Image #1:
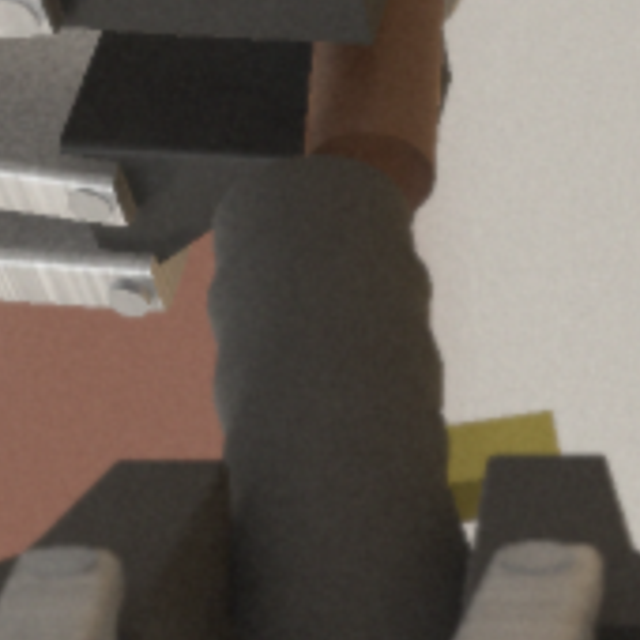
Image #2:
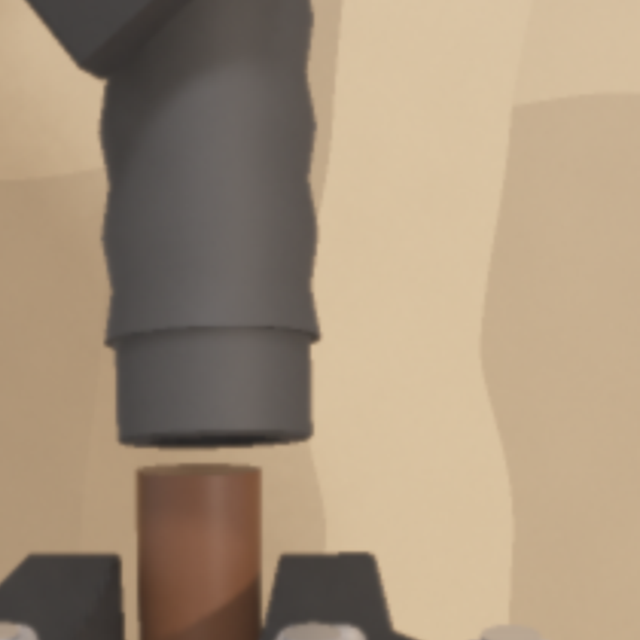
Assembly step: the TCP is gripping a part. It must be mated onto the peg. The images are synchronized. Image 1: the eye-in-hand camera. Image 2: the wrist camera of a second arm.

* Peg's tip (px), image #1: (369, 178)
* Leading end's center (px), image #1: (311, 224)
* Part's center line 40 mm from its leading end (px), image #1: (352, 596)
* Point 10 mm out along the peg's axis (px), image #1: (362, 265)
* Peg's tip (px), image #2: (198, 469)
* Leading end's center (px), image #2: (215, 441)
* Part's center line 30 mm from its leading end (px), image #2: (206, 108)
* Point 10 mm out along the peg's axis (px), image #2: (197, 362)
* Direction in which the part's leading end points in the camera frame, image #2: [0.03, 1.00, 0.02]
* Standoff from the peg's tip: 0.30 cm
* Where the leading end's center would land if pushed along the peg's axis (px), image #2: (215, 475)
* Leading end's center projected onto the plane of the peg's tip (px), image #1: (313, 198)
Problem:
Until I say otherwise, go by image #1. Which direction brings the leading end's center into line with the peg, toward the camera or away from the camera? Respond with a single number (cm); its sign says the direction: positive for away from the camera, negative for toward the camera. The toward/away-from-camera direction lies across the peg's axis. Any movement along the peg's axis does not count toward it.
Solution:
-0.34
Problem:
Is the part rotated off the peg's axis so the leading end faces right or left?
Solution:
Left
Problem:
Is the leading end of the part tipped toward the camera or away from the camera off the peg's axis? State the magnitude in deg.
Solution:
Away, 3.9°
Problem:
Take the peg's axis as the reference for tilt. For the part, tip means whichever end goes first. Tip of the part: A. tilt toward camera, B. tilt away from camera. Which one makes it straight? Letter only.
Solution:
A
